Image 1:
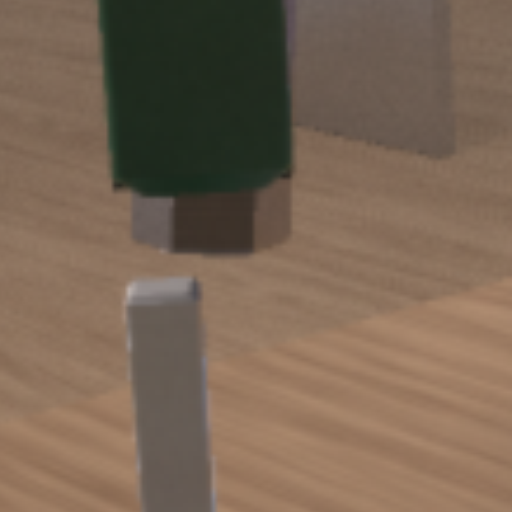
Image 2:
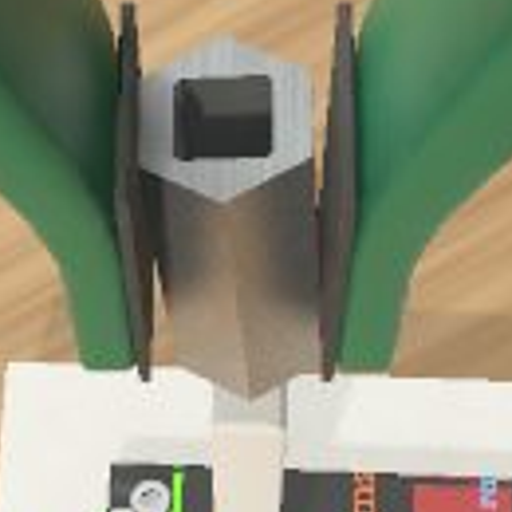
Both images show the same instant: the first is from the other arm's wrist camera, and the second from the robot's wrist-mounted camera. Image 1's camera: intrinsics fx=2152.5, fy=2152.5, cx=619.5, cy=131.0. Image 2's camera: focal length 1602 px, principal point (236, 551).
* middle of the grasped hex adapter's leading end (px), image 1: (210, 242)
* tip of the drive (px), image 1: (162, 286)
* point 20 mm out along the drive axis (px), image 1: (145, 62)
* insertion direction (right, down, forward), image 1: [0.03, 0.98, 0.22]
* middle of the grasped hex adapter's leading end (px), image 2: (251, 329)
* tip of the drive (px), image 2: (250, 396)
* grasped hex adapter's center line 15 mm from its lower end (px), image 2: (237, 226)
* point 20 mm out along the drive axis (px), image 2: (252, 286)
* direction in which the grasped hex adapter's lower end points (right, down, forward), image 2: [0.08, 0.39, 0.92]
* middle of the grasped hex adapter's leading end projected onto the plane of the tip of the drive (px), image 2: (250, 348)
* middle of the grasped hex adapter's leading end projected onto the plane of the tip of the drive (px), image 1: (213, 282)
